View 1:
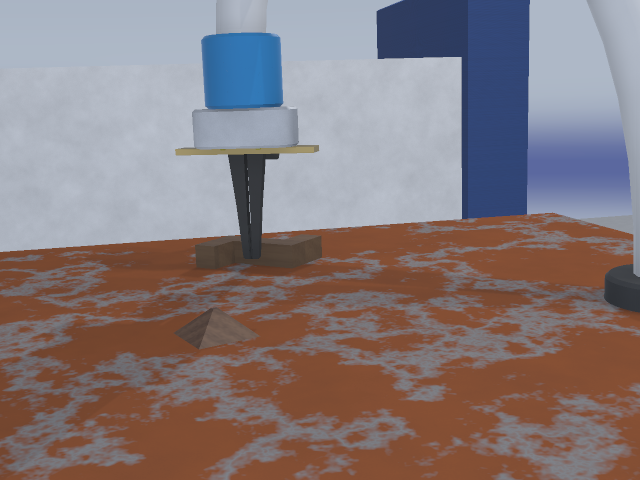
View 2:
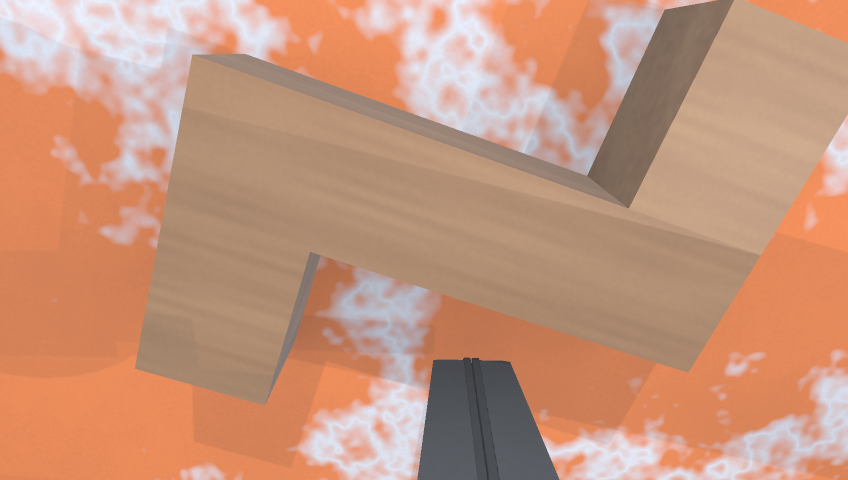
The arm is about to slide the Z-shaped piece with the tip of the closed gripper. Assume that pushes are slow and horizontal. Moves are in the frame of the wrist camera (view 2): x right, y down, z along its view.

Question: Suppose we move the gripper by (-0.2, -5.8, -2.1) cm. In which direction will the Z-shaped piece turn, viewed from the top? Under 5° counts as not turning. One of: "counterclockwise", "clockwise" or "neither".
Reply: counterclockwise
